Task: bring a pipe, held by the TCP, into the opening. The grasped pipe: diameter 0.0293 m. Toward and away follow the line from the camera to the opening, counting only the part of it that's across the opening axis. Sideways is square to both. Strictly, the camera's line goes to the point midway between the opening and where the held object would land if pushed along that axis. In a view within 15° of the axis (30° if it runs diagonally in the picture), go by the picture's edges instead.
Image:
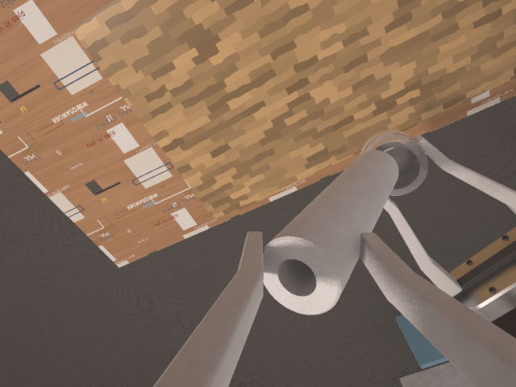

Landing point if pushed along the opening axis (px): (373, 167)
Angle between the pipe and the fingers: 29°
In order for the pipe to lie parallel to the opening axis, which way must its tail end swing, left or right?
Right
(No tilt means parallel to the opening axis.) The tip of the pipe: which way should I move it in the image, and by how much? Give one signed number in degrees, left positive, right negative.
15°
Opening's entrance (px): (396, 168)
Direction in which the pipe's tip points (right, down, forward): [0.49, -0.31, 0.82]
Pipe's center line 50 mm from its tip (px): (357, 196)
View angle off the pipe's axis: 18°
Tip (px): (374, 171)
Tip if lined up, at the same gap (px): (399, 172)
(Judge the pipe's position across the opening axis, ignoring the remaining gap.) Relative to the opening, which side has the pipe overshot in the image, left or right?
Left
